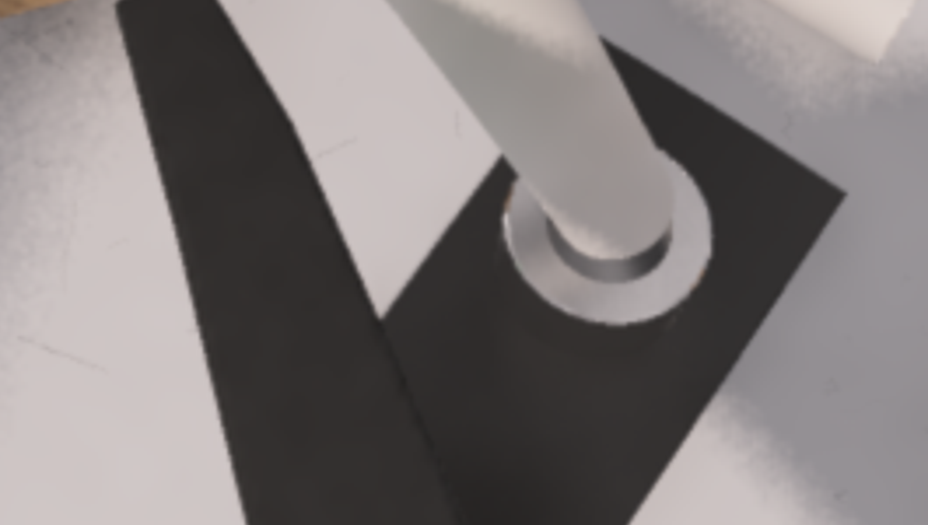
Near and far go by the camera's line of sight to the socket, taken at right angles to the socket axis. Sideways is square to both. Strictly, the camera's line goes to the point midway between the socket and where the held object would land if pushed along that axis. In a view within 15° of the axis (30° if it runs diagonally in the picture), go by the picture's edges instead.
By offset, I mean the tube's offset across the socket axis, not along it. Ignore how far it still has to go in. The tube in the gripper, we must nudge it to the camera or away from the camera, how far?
To the camera, 1.1 mm.
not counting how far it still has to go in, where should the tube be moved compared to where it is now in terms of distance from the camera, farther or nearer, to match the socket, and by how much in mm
nearer, 1.1 mm
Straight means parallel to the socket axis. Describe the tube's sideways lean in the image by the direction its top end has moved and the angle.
Left, 20°
